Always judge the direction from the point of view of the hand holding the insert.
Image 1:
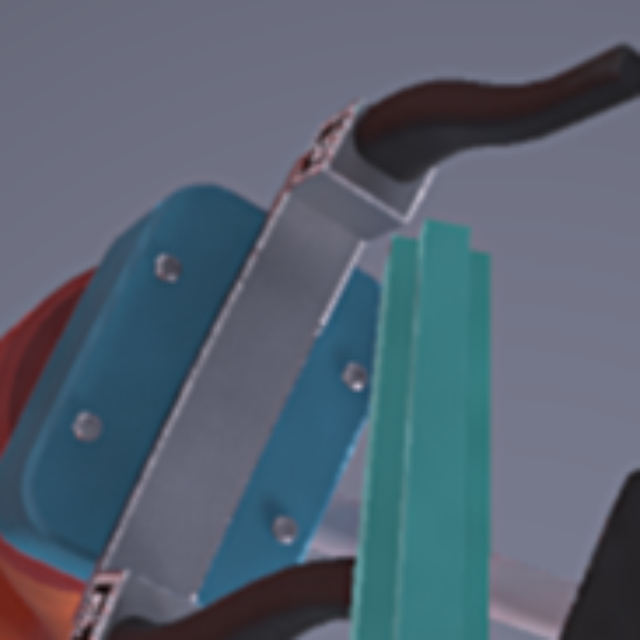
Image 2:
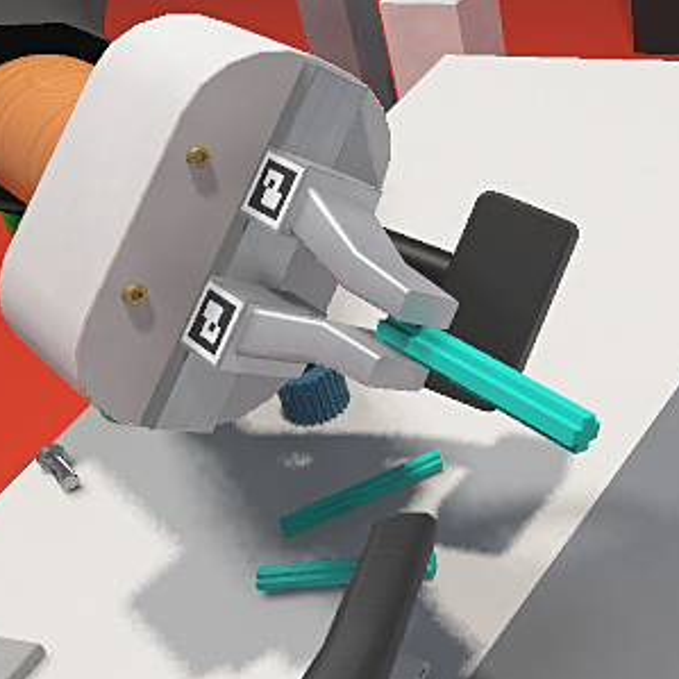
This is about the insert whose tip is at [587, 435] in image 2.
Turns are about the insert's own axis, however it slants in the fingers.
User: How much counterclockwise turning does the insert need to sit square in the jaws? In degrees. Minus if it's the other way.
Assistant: 15
